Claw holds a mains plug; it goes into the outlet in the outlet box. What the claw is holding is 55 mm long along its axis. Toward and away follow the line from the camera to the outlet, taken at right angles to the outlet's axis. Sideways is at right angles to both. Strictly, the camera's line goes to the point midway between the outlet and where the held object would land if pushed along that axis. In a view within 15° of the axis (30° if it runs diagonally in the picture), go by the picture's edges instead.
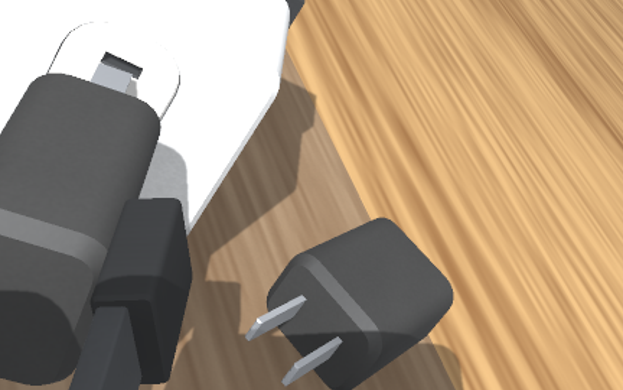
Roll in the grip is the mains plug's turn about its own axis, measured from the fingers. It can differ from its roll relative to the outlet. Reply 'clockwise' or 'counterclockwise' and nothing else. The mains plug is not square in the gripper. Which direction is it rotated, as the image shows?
clockwise
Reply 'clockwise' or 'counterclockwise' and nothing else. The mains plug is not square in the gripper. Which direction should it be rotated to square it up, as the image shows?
counterclockwise
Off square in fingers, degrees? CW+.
+24.8°
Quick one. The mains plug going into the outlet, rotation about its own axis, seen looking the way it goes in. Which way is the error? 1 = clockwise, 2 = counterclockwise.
2
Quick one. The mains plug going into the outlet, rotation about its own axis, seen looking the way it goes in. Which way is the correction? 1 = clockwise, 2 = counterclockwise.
1
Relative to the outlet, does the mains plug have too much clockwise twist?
No.
